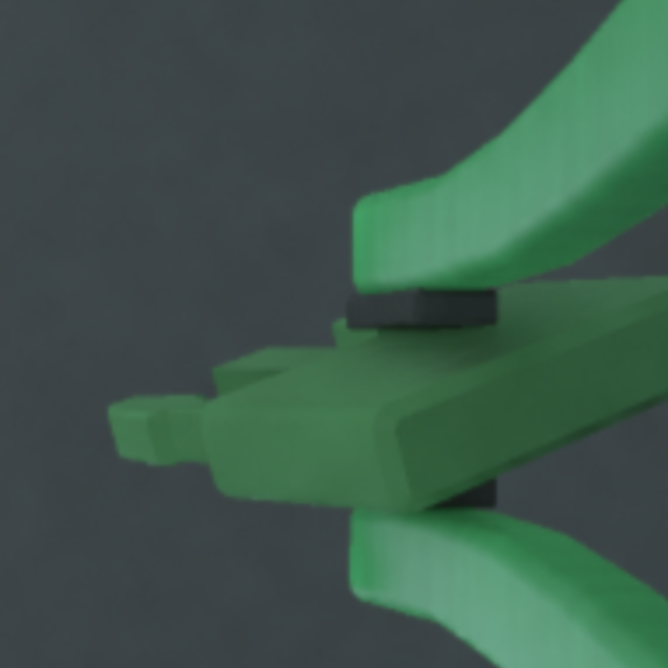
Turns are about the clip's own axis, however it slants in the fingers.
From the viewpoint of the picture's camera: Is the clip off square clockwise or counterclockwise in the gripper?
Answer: Counterclockwise
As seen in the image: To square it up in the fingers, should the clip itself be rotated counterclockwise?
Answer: No
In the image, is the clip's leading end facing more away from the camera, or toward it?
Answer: Away
